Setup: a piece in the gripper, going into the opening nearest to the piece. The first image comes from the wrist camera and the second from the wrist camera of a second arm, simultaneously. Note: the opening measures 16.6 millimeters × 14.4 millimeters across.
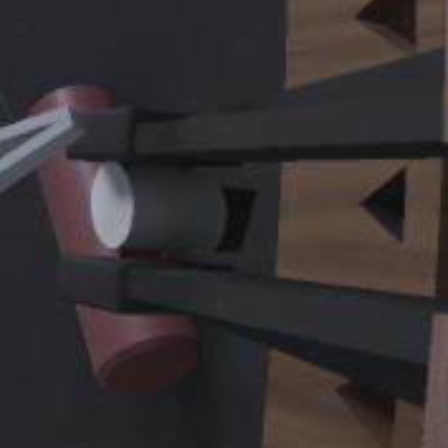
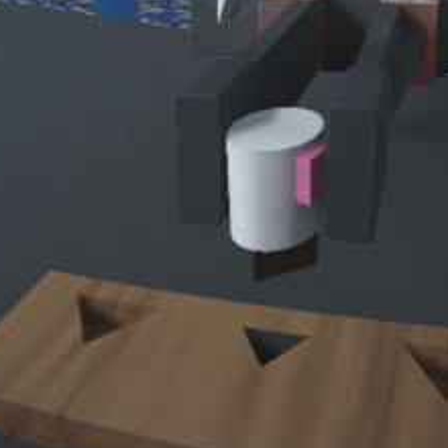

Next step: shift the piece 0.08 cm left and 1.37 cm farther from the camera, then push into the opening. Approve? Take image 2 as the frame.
Not yet. Tilt the piece's rear end 4 degrees farther from the camera, pivoting on its tip. Turn it 21 degrees counterclockwise, as seen from its rear end. Then make that move, and slide it straight in.
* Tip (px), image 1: (240, 214)
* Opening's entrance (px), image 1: (389, 204)
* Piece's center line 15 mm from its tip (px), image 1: (176, 209)
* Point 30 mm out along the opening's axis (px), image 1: (278, 196)
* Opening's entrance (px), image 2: (271, 343)
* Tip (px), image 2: (277, 264)
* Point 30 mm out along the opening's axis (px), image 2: (274, 229)
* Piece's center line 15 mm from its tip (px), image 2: (276, 197)
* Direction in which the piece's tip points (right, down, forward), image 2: [0.08, 0.94, 0.33]
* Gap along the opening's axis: 2.93 cm
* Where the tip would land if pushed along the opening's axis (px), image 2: (273, 379)
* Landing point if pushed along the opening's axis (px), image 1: (347, 220)

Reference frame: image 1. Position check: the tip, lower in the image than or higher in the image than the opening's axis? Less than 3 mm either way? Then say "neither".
Lower

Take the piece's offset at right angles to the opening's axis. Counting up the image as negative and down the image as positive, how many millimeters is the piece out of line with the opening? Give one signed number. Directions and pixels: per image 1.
+3.9 mm

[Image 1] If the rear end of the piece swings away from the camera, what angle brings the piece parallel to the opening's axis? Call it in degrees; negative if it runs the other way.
-4
